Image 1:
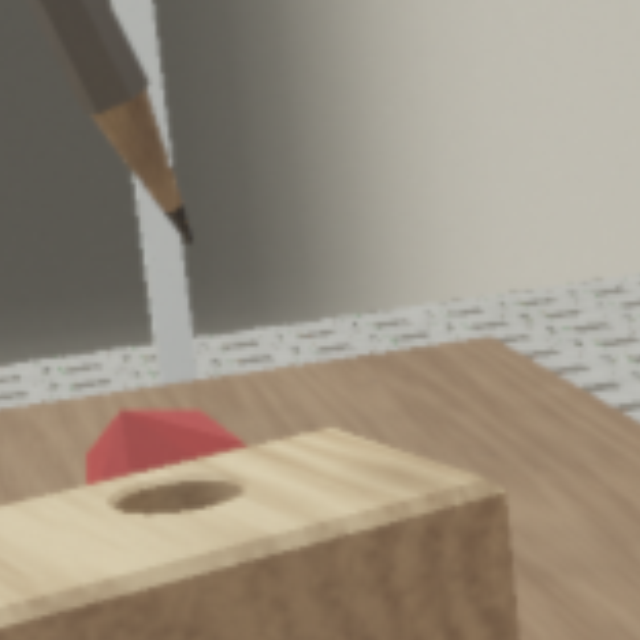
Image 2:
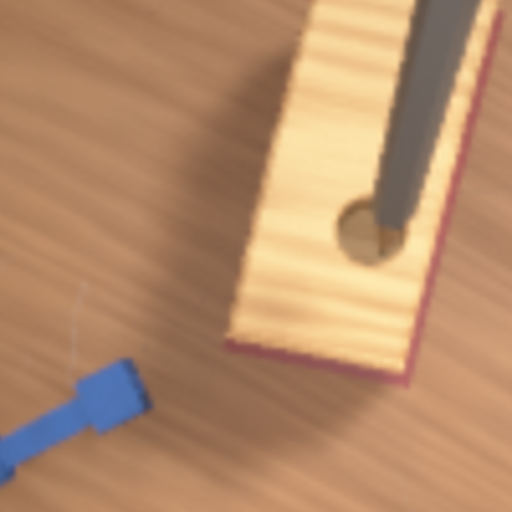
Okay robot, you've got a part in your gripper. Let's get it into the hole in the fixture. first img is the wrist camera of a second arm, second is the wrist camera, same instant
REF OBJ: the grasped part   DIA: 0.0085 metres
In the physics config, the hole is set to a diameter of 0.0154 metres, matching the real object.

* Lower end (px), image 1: (190, 242)
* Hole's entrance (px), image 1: (178, 493)
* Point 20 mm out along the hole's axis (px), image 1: (158, 327)
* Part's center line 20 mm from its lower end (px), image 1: (114, 92)
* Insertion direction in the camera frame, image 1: [0.10, 0.97, 0.20]
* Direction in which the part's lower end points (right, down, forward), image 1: [0.40, 0.84, 0.37]
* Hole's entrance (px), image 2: (370, 230)
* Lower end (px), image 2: (381, 254)
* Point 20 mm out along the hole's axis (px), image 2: (371, 221)
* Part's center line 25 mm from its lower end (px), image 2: (396, 196)
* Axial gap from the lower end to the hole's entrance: 28.6 mm
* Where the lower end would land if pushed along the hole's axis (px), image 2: (379, 264)
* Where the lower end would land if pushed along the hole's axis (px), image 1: (218, 474)
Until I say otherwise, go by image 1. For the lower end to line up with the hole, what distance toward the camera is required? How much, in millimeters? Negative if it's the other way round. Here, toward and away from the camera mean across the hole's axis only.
+6.0
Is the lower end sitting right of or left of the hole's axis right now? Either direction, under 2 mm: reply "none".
Right
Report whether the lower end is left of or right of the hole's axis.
Right
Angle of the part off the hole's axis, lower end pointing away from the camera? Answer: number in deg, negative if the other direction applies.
+9
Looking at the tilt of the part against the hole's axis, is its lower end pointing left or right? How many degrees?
Right, 19°
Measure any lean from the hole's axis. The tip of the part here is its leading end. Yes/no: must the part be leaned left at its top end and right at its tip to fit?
no
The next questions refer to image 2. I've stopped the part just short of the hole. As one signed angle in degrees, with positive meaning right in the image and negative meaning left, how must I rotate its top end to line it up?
-5°
